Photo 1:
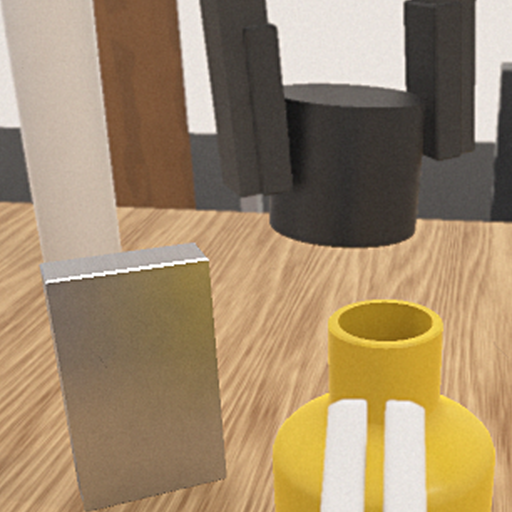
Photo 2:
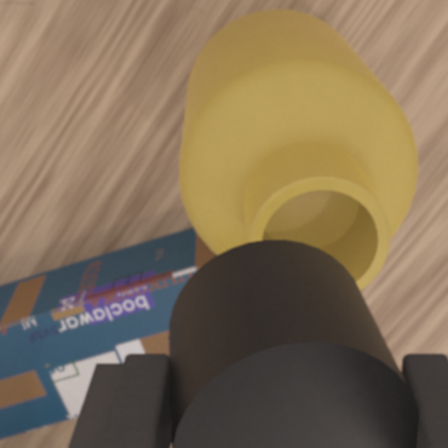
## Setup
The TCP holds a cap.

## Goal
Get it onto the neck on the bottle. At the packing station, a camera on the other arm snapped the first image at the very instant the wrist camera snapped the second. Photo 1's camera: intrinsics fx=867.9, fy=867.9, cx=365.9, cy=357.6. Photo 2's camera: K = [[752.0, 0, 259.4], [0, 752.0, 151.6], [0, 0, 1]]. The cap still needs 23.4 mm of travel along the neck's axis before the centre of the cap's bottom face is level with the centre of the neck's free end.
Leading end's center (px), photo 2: (268, 327)
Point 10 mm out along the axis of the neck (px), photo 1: (386, 277)
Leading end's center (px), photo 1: (342, 226)
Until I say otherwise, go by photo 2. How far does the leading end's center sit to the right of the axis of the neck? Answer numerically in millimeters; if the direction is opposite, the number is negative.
-10.9
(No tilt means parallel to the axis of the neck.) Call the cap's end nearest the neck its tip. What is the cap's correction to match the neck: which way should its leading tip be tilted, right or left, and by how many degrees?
Right, 4 degrees
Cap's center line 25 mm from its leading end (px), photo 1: (349, 96)
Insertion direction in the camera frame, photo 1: [0.00, 0.89, 0.45]
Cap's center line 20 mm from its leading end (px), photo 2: (291, 419)
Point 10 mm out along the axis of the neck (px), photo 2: (328, 272)
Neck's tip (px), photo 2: (320, 244)
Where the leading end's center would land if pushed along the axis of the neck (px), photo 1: (343, 333)
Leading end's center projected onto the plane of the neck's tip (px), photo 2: (258, 253)
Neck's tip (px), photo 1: (385, 320)
